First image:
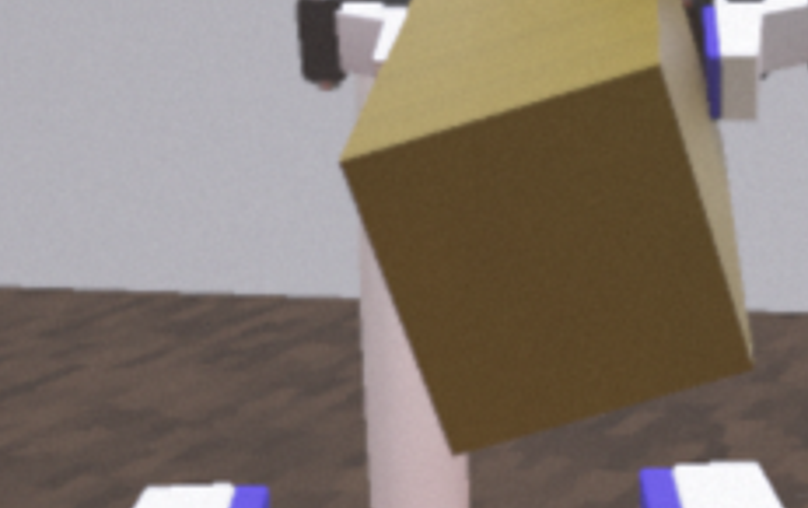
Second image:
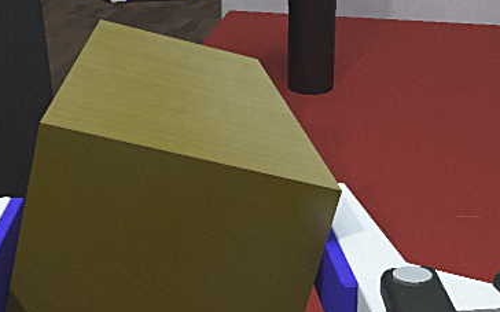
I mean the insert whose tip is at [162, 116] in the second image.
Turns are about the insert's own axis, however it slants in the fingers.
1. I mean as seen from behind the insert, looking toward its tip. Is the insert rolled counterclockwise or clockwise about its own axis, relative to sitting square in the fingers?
Clockwise

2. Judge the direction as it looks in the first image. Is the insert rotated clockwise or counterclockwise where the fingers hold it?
Counterclockwise

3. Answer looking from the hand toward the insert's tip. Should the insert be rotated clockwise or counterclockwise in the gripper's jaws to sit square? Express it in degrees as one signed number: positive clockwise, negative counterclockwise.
-15.7
